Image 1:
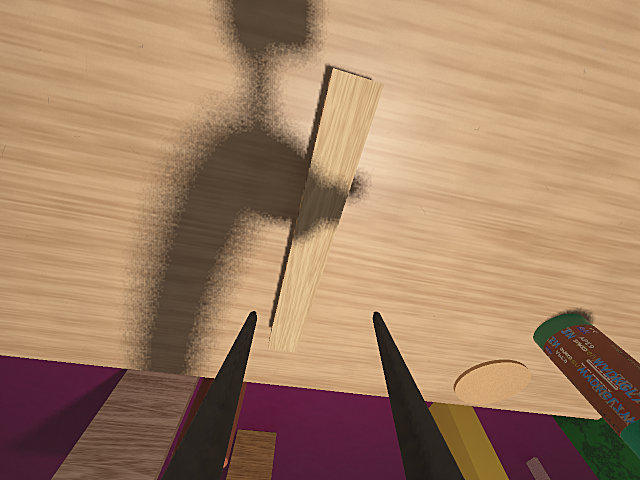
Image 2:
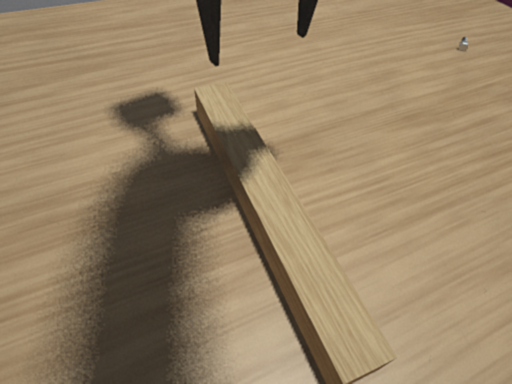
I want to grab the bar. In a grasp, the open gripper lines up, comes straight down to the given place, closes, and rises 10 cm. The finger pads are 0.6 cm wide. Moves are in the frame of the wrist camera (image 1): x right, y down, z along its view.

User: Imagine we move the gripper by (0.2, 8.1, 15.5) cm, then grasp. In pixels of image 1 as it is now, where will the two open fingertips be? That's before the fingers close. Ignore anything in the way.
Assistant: (295, 345) and (344, 345)

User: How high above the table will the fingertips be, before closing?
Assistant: 1.5 cm

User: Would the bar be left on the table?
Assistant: Yes

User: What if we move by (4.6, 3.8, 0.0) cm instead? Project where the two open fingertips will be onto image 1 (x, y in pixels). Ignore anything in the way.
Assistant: (358, 398) and (474, 398)

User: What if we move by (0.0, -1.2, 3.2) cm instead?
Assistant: (270, 277) and (361, 277)

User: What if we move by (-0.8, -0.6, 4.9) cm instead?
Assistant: (262, 283) and (344, 283)

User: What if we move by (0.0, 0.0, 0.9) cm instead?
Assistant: (261, 309) and (369, 310)
